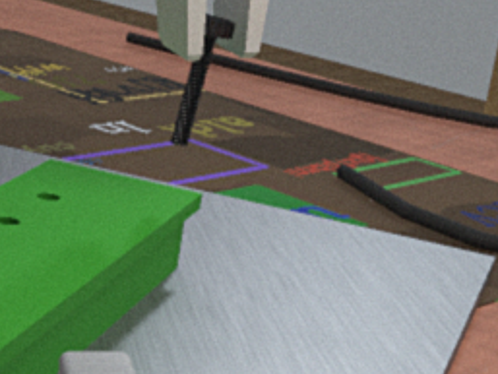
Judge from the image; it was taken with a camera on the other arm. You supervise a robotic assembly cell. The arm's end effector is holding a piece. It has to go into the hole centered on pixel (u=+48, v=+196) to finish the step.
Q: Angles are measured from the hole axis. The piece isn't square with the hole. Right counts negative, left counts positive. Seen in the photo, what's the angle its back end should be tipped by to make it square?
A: 7°
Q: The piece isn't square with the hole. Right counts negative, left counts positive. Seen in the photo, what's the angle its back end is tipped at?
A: -7°
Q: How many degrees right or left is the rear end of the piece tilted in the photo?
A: 7° right.
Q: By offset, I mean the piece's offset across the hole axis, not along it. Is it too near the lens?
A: No
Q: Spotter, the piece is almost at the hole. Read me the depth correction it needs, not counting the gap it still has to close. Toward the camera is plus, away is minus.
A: +10.3 mm
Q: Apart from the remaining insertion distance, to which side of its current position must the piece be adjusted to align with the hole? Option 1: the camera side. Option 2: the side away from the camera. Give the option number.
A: 1
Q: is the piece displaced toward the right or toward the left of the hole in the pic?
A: toward the right
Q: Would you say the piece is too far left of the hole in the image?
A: No
